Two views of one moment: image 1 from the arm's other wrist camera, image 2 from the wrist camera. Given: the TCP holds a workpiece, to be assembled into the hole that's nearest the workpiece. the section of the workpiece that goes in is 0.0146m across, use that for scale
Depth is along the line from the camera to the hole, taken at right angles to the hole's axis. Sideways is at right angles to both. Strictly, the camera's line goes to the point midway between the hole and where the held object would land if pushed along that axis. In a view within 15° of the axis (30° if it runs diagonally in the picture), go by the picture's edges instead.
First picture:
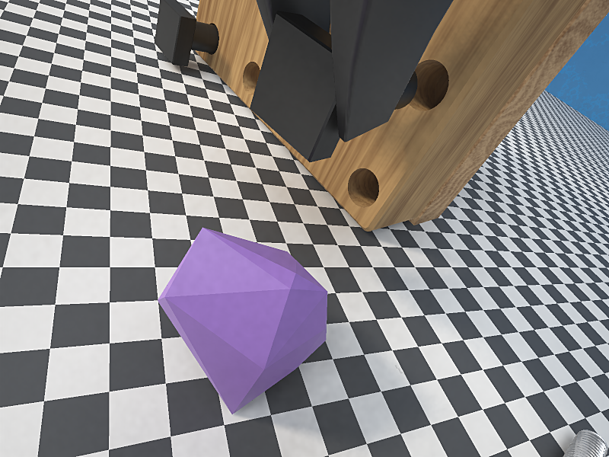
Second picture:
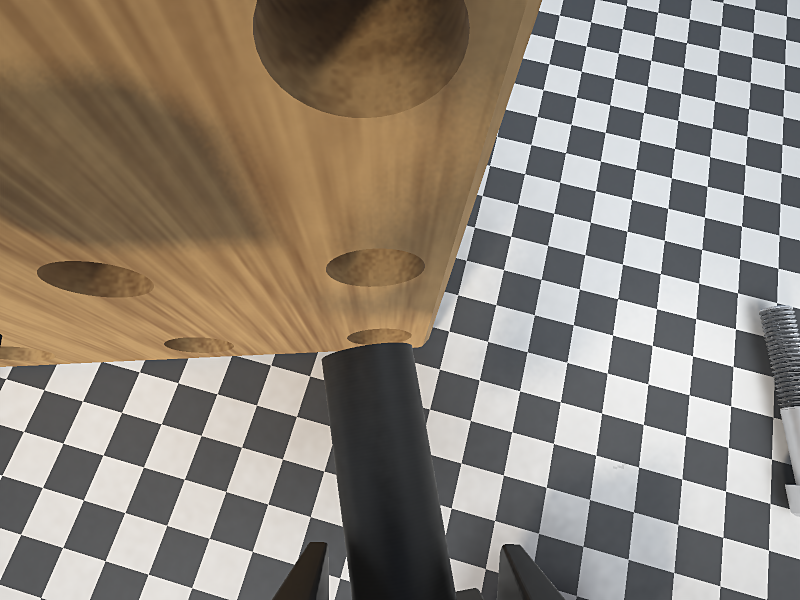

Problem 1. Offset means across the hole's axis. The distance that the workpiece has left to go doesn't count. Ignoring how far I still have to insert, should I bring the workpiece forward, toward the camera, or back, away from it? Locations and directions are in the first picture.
I should bring it forward.
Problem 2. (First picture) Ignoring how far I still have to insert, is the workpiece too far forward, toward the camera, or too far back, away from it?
It's too far back.
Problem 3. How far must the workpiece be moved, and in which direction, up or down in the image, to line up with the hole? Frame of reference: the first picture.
1 mm up
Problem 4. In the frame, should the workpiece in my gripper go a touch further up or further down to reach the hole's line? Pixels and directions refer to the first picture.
up
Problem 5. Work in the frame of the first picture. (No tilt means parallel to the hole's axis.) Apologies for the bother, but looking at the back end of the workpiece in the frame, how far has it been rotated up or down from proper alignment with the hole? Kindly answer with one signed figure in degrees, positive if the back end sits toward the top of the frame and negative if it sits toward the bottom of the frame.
-4.9°
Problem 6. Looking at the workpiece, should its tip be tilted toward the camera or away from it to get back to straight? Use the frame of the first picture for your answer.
toward
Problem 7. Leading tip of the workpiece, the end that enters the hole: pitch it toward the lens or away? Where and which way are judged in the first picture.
Toward the lens
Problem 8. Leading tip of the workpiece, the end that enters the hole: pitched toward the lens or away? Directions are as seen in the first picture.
Away
